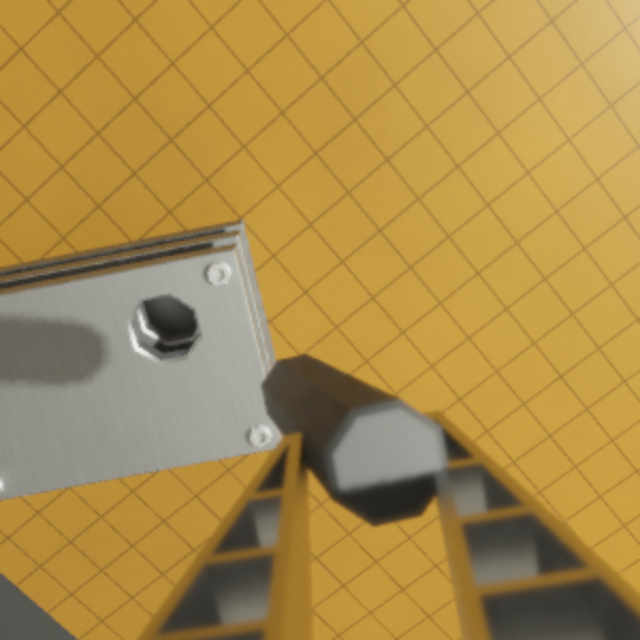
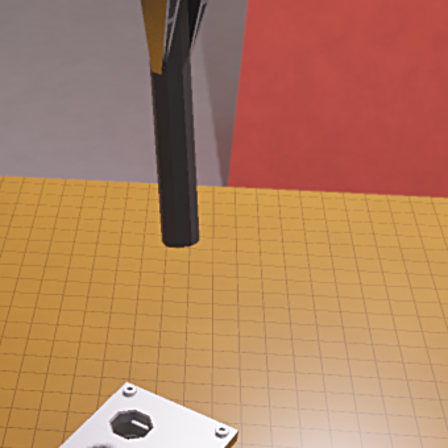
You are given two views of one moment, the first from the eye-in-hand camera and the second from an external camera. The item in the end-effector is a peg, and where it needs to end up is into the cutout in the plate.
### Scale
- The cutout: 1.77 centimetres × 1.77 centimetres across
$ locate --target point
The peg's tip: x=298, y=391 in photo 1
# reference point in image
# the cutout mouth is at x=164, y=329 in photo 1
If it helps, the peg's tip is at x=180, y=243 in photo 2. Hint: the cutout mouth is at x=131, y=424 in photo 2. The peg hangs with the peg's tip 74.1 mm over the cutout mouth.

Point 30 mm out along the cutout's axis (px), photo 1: x=149, y=367
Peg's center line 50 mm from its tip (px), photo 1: x=331, y=418
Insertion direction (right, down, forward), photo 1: [-0.03, -0.44, 0.90]
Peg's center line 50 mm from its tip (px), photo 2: x=173, y=125
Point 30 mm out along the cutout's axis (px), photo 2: x=133, y=373
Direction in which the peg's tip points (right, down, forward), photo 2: [0.10, 0.91, 0.40]
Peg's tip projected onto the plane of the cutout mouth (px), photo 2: x=170, y=375
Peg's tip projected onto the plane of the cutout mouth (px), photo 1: x=304, y=291
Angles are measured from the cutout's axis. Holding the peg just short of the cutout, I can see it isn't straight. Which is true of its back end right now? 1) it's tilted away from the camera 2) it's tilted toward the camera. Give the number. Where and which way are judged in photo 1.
2
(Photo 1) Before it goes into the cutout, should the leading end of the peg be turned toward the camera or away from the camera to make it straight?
toward
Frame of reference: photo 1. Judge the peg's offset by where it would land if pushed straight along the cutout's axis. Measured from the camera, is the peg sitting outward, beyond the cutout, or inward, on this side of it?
Inward
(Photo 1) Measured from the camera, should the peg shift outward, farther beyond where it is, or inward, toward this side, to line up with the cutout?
Outward
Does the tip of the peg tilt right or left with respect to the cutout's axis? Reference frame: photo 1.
Left
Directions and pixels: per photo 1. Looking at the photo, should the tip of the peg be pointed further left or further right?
It should be pointed further right.
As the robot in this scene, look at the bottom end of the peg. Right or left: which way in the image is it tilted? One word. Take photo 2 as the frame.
right
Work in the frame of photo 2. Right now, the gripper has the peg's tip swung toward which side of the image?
Right
